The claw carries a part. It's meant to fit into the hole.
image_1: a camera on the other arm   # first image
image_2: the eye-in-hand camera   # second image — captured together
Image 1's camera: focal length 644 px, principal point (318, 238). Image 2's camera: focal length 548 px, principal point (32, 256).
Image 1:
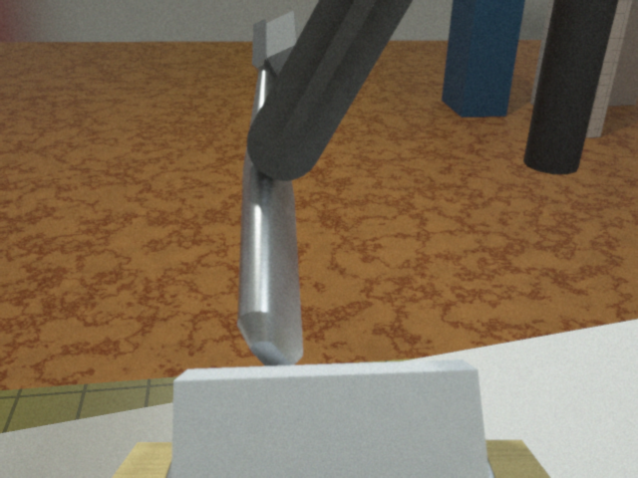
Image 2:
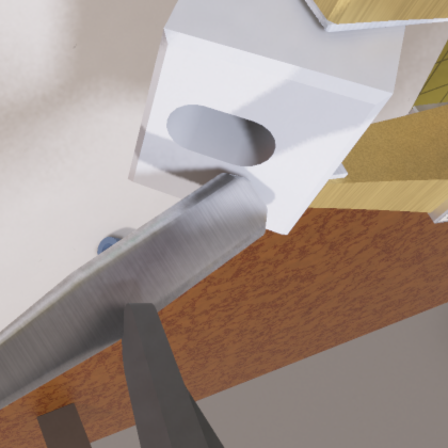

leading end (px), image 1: (271, 357)
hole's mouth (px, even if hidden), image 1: (336, 375)
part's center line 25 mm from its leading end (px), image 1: (270, 255)
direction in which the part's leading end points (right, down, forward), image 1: [0.06, 0.69, -0.72]
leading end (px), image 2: (252, 196)
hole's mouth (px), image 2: (219, 136)
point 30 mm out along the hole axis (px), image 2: (178, 244)
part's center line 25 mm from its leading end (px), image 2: (172, 252)
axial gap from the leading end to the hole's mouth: 2.5 mm
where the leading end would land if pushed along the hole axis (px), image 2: (255, 188)
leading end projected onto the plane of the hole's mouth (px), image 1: (271, 372)
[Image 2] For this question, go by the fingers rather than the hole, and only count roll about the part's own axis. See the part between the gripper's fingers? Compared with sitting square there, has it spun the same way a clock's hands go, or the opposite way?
It has spun the same way as a clock's hands, by 24°.
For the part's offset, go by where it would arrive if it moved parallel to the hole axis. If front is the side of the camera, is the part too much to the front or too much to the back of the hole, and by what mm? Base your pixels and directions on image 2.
Too much to the back, 12.9 mm.
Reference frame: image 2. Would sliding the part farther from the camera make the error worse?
Yes
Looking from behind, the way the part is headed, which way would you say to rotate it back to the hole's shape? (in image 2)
Counterclockwise.
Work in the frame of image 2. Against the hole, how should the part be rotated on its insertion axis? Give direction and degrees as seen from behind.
Anticlockwise 25°
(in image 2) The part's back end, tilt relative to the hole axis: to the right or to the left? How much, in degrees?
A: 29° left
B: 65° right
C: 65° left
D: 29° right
A
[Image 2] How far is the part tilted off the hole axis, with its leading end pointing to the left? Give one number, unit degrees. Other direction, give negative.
-29
